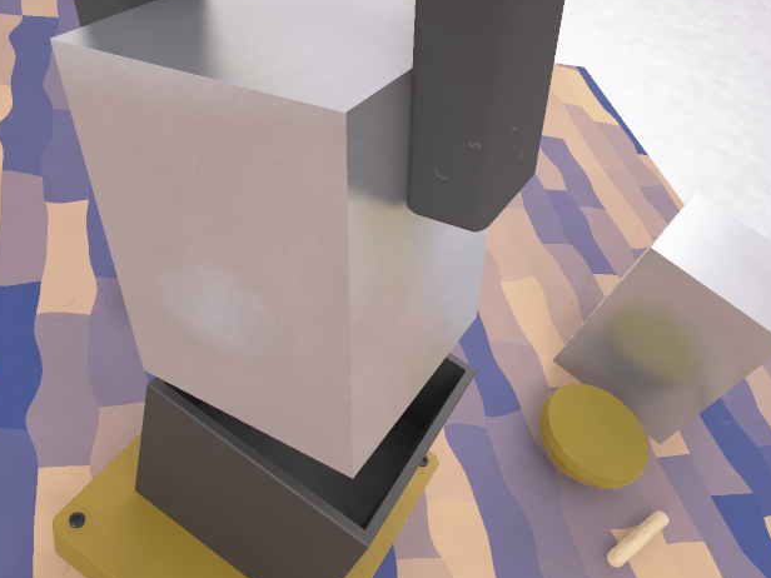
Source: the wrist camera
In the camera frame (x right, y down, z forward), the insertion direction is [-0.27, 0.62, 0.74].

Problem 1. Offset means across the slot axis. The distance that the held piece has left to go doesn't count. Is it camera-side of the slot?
Yes.
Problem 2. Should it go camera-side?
No.
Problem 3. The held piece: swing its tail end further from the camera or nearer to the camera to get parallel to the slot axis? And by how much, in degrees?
5 degrees nearer
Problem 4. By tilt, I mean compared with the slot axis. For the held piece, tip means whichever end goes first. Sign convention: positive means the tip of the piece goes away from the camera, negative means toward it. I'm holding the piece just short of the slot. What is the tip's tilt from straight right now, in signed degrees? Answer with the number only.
-5
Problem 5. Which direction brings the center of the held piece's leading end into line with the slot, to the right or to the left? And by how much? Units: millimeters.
5.7 mm right
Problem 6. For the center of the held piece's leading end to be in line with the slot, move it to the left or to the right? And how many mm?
5.7 mm right
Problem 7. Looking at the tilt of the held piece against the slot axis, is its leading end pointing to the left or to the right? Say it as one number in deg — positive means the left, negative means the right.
-19
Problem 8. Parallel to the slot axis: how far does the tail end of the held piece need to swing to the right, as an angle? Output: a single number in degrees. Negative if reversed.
19
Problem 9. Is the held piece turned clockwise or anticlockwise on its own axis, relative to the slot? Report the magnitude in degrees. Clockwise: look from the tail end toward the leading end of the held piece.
3 degrees clockwise
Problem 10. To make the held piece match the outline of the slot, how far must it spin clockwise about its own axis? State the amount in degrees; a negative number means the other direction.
-3
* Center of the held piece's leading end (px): (315, 342)
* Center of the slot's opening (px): (326, 376)
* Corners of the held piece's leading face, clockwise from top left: (143, 370), (290, 249), (476, 317), (352, 478)
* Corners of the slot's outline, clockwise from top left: (163, 383), (297, 258), (466, 370), (365, 530)
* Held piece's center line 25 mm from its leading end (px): (310, 254)
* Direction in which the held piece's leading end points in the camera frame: [0.02, 0.77, 0.63]
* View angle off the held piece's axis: 48 degrees
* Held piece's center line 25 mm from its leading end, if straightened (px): (345, 271)
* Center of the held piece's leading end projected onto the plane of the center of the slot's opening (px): (301, 378)
